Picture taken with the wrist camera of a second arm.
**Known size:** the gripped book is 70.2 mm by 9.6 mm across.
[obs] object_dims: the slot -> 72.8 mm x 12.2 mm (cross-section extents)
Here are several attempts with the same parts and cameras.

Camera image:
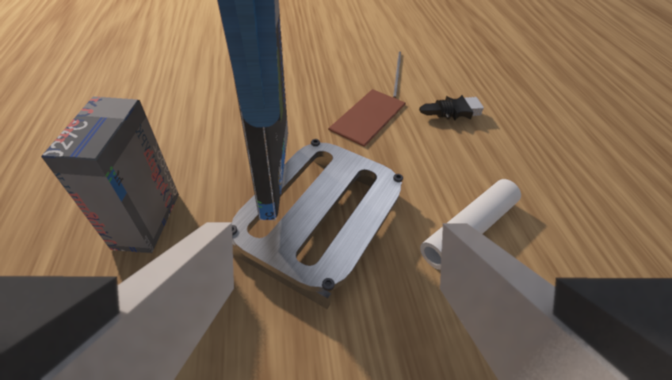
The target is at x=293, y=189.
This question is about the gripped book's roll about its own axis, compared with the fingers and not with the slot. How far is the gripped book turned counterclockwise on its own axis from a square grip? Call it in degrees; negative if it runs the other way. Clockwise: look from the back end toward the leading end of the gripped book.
-6
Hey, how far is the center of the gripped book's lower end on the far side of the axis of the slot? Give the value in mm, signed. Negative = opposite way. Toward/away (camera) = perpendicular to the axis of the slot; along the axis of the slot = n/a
7
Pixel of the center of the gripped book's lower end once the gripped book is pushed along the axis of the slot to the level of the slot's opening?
x=276, y=182
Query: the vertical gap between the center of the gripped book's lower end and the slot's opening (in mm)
9 mm

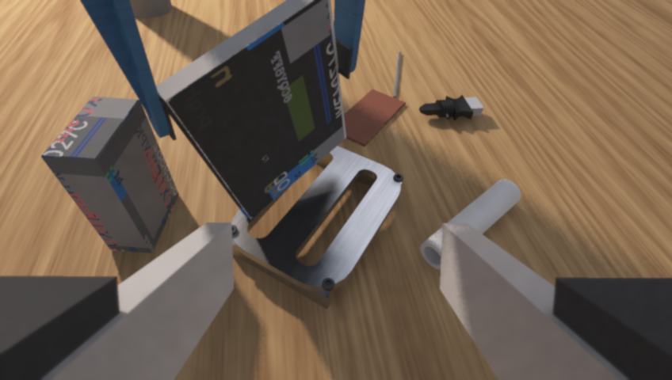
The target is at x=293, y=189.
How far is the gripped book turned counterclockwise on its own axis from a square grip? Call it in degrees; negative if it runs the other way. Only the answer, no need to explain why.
7
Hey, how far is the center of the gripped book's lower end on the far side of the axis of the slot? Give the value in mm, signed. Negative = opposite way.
3
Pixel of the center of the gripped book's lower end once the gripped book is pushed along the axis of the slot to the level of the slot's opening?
x=296, y=185
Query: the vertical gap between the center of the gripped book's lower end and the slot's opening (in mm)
10 mm

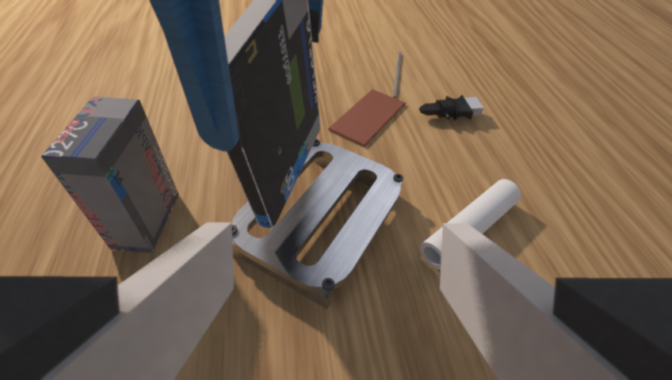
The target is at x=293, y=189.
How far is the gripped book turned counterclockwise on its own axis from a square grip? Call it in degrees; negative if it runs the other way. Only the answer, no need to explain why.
0
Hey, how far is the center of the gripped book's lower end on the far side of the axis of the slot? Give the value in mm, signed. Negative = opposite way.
0
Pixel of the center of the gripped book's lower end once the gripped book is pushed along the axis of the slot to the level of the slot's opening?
x=293, y=189
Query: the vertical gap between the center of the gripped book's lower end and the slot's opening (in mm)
14 mm

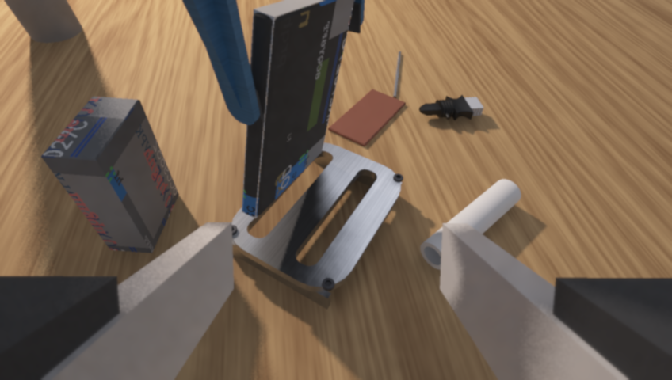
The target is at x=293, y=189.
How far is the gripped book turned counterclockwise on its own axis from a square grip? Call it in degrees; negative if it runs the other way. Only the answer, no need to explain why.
4
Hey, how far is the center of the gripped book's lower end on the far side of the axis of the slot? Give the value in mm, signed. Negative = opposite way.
-2
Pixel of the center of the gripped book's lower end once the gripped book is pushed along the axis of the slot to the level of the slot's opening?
x=287, y=192
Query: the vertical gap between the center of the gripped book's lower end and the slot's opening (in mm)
12 mm

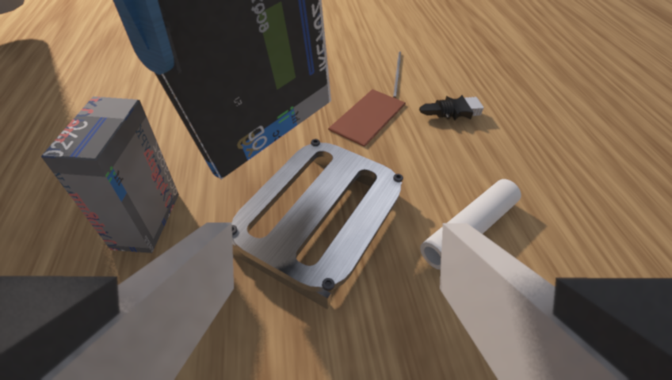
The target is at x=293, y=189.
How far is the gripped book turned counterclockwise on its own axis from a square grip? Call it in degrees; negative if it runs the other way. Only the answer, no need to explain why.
-16
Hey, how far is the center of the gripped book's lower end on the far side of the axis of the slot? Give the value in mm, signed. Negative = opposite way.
6
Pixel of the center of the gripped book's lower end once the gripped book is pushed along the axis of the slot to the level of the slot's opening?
x=279, y=183
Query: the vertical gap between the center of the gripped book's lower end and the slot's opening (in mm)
36 mm

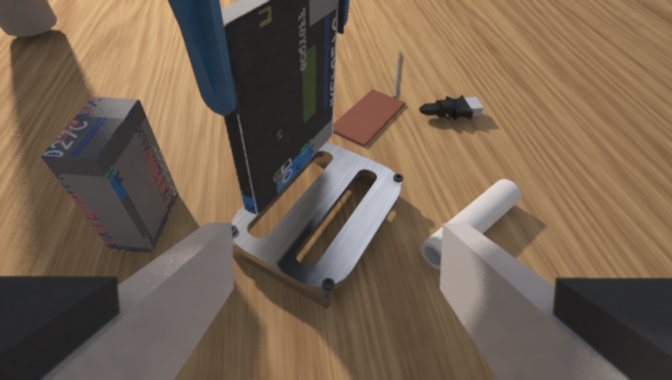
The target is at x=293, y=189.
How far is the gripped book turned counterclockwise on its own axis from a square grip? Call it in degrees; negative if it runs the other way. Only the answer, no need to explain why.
0
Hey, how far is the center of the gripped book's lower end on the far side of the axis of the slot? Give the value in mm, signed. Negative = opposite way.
0
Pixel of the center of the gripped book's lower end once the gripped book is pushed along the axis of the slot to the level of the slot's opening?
x=293, y=189
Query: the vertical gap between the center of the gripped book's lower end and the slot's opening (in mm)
17 mm
